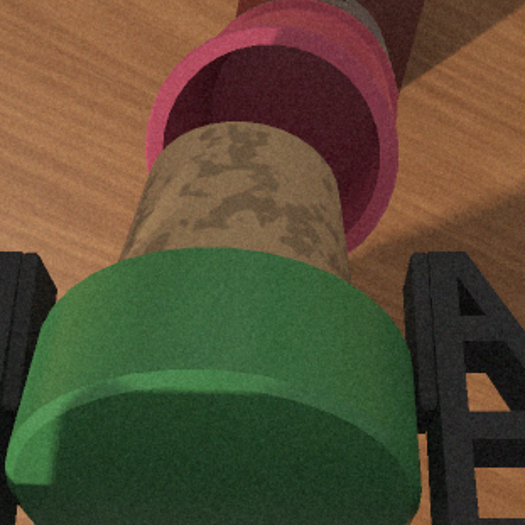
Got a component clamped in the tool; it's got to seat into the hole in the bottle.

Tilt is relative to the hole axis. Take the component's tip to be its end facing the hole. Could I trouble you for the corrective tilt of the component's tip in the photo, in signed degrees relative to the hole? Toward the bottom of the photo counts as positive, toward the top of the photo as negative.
+28°

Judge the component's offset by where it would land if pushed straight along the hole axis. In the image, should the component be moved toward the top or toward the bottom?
Top

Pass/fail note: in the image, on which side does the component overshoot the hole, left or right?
Left

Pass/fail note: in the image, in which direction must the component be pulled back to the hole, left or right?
Right

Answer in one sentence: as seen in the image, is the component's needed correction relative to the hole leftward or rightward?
Its needed correction is rightward.

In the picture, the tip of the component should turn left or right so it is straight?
right

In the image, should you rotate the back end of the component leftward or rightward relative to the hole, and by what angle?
Leftward, 2°
